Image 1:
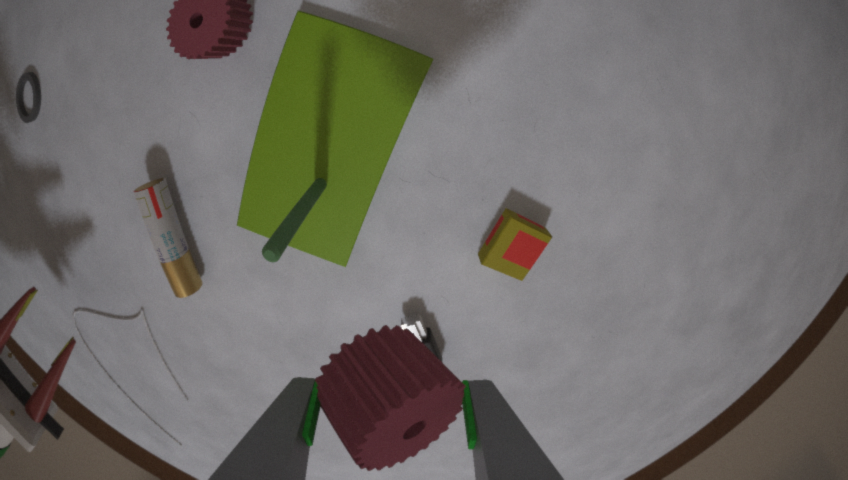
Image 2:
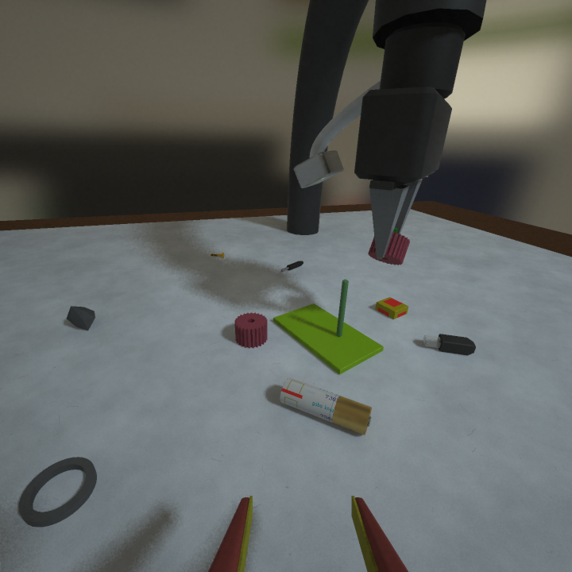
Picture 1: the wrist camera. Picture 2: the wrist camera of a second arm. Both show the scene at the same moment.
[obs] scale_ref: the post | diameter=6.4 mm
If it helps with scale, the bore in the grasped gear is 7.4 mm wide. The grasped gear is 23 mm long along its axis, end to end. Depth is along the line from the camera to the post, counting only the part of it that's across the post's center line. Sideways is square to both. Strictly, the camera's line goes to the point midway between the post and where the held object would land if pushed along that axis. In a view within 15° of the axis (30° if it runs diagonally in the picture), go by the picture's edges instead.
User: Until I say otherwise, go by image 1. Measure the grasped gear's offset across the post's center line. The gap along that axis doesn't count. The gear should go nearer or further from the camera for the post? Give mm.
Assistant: Nearer, 14 mm.
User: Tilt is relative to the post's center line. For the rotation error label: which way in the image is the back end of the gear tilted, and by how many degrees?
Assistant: Right, 32°
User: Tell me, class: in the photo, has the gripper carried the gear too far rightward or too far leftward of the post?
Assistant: It has carried it too far rightward.
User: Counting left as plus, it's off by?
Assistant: -40 mm
